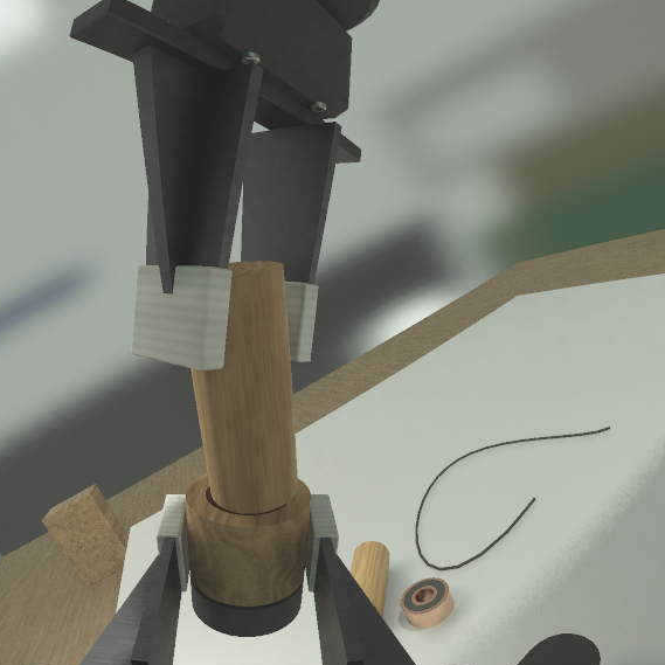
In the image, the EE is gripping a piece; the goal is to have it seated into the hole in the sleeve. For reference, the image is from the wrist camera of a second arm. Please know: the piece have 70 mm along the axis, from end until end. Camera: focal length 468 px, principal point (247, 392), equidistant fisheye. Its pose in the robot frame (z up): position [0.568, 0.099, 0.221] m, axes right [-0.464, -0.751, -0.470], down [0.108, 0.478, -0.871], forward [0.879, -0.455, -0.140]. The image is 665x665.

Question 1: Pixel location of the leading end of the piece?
(254, 486)
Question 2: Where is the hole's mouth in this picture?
(248, 493)
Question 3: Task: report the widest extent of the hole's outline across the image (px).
85
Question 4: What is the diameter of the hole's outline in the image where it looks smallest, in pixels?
41
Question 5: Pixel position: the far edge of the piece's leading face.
(253, 463)
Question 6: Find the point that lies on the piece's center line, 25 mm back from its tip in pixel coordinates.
(246, 419)
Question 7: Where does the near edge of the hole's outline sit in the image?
(247, 515)
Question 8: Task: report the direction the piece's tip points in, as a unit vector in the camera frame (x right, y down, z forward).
[0.10, 0.91, 0.40]
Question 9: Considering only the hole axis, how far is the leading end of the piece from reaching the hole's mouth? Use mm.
4.4 mm
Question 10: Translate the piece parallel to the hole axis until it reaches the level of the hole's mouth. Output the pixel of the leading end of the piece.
(254, 498)
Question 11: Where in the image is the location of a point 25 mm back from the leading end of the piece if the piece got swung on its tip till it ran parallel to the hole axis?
(255, 415)
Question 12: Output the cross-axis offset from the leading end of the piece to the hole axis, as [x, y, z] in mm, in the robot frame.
[3.6, -0.6, 1.3]
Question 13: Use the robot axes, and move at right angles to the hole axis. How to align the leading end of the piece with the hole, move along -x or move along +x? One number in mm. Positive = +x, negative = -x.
3.6
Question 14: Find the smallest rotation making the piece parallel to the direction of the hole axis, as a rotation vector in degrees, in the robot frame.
[8, 1, 4]
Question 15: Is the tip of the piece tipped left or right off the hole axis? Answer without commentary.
Right
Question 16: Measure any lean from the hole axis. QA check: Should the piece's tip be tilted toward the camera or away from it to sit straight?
The tip should be tilted 7° toward the camera.
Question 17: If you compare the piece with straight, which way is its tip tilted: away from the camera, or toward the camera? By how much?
Away from the camera, 7 degrees
